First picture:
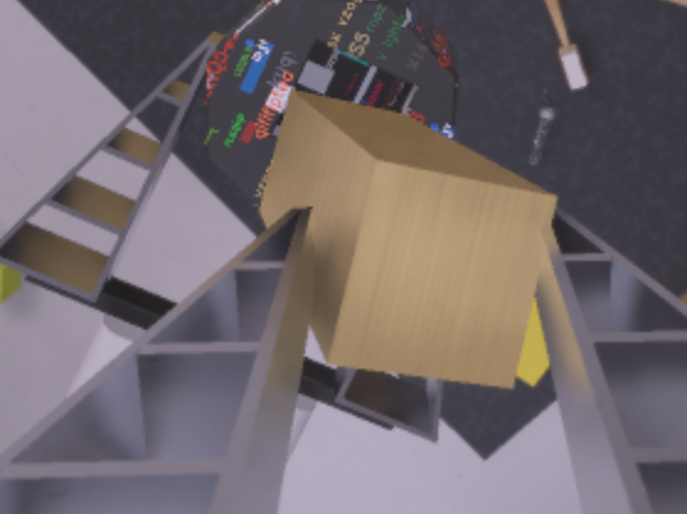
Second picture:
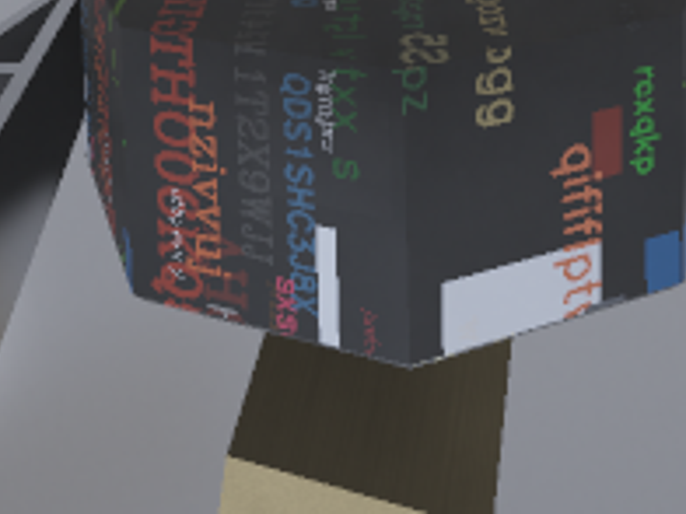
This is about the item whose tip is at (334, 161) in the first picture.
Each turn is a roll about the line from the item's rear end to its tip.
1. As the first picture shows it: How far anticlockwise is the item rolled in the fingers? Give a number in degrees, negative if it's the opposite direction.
-16
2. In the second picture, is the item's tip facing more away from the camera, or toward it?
Toward
